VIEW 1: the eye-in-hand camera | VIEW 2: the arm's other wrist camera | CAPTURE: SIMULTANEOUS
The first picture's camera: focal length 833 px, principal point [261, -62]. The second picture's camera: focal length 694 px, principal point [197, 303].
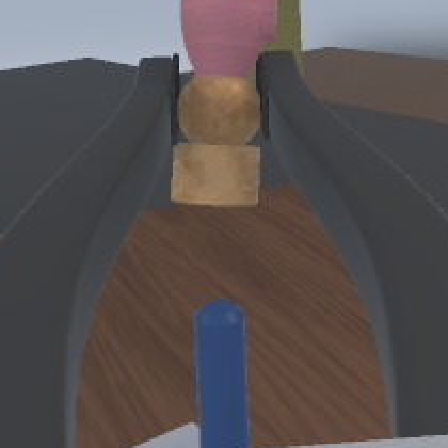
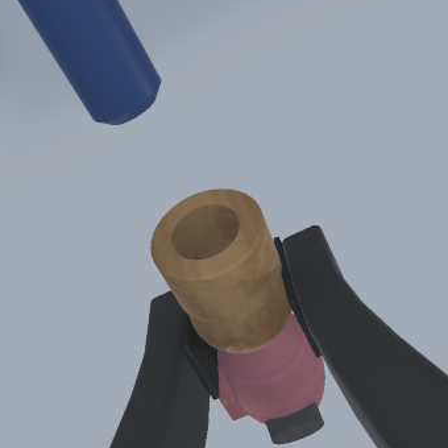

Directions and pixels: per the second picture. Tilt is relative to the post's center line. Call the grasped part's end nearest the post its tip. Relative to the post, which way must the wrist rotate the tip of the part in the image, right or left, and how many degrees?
Left, 3 degrees
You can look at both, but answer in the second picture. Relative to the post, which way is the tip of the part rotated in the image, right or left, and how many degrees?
Right, 3 degrees
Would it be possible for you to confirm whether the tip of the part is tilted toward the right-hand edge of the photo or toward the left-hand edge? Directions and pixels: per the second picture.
It is tilted toward the right-hand edge.
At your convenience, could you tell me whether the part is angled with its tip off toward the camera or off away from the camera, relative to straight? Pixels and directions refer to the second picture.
Toward
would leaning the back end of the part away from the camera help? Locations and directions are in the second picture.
no
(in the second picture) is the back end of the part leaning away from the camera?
yes
